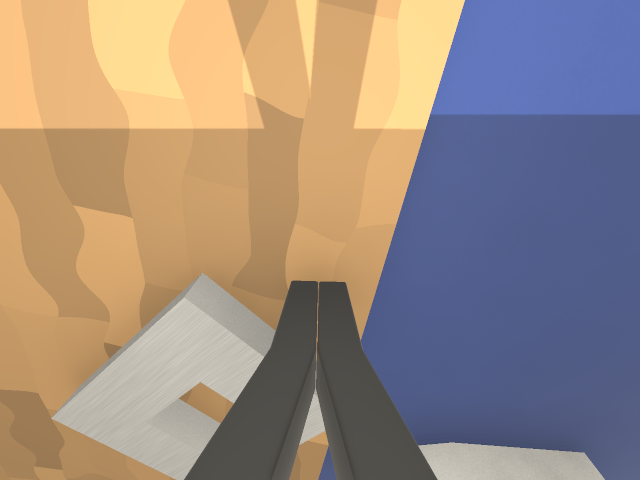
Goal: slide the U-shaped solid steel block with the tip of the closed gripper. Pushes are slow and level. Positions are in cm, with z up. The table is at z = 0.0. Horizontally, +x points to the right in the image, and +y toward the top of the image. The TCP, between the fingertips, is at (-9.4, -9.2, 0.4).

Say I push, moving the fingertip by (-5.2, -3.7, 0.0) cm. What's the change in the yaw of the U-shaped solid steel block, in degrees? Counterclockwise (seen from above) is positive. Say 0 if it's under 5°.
13

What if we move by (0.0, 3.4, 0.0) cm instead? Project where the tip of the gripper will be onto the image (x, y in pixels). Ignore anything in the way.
(317, 206)

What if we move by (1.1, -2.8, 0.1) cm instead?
(345, 361)
